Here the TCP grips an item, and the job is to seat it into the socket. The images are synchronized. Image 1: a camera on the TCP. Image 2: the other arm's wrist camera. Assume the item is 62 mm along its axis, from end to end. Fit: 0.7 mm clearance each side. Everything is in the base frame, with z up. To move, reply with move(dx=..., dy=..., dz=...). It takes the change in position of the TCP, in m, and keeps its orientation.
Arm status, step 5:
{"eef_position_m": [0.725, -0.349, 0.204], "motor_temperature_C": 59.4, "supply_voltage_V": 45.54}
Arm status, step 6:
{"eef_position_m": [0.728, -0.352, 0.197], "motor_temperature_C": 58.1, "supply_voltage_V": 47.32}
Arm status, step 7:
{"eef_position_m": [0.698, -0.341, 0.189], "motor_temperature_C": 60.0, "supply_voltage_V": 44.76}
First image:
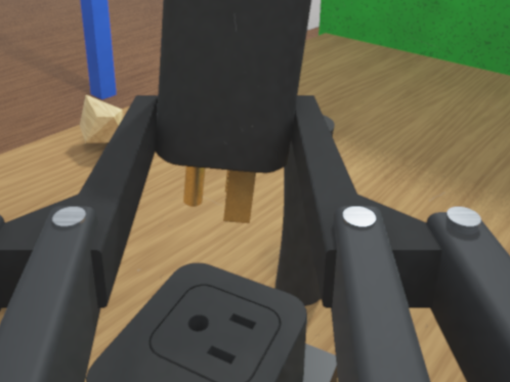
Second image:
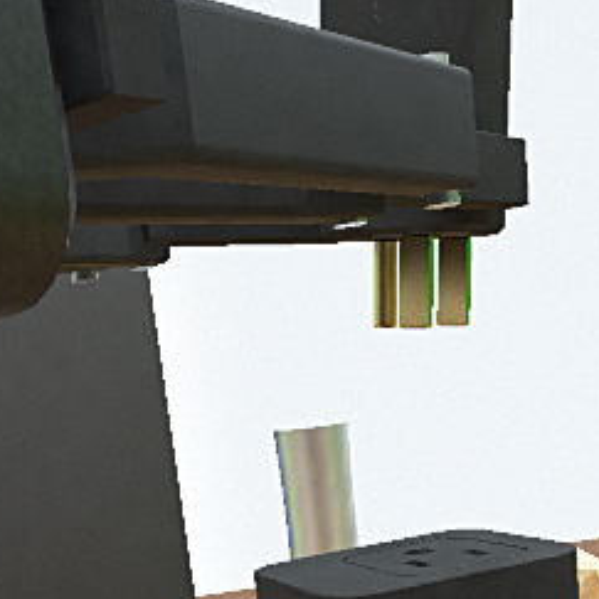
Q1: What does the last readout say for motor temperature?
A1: 60.0 C

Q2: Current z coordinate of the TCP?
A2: 0.189 m

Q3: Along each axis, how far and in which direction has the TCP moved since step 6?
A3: [-0.030, 0.011, -0.008]
